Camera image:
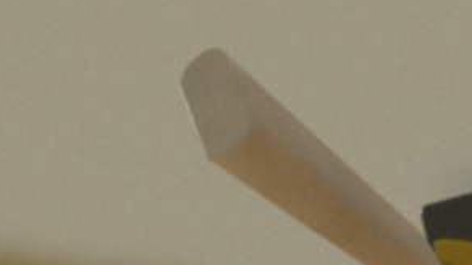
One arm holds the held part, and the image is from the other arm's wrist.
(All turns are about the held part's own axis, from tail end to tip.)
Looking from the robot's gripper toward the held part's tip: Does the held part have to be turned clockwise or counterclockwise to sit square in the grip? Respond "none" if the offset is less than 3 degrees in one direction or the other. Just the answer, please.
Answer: Counterclockwise
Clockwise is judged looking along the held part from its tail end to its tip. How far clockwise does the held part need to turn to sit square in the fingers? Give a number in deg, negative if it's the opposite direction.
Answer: -23
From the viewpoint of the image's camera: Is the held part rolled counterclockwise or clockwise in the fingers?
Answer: Counterclockwise
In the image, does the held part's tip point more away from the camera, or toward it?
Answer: Toward
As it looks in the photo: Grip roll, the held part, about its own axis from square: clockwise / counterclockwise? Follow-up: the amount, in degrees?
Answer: 23 degrees counterclockwise
